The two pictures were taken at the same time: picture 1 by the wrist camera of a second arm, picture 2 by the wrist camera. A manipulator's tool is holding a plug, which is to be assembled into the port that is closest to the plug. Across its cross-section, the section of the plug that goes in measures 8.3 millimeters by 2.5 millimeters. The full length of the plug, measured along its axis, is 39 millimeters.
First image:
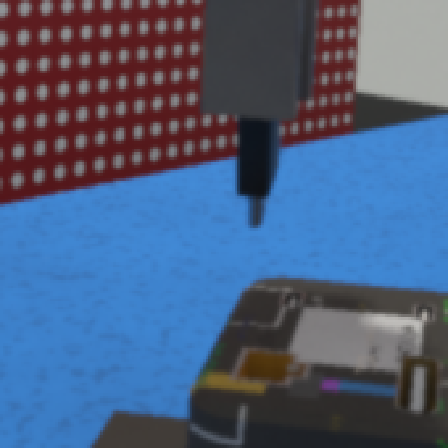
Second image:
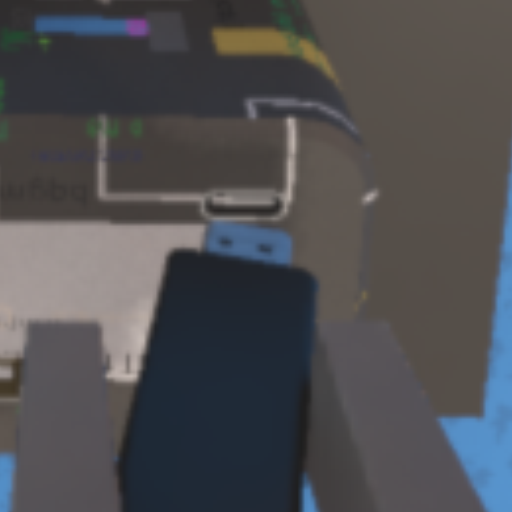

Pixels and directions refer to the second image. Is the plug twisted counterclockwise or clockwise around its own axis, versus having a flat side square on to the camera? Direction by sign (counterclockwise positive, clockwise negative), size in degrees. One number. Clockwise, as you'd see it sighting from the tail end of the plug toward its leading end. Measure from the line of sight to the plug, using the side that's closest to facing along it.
+4.7
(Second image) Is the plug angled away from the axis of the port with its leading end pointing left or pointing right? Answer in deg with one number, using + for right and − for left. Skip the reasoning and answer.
+13.8
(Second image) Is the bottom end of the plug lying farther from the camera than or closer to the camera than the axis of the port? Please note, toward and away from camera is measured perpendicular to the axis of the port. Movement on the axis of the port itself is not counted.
Closer
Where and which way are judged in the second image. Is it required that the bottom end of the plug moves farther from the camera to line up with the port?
Yes
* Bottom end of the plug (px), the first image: [256, 217]
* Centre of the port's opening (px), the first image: [292, 299]
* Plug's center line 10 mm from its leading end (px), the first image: [258, 165]
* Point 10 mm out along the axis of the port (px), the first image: [296, 243]
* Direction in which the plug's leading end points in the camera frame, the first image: [-0.03, 0.94, 0.34]
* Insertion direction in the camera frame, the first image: [-0.06, 0.99, 0.10]
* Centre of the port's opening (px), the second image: [243, 205]
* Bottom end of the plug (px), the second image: [248, 235]
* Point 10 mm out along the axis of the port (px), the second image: [259, 266]
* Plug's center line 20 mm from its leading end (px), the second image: [224, 385]
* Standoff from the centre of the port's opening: 14.5 mm
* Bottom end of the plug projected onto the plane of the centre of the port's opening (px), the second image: [227, 149]
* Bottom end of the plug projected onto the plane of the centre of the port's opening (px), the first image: [251, 298]
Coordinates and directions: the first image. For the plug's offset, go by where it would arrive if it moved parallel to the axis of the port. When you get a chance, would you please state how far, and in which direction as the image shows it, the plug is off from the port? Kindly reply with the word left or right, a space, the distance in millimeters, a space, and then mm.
left 7.0 mm
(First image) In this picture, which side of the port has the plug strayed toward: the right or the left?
It has strayed toward the left.
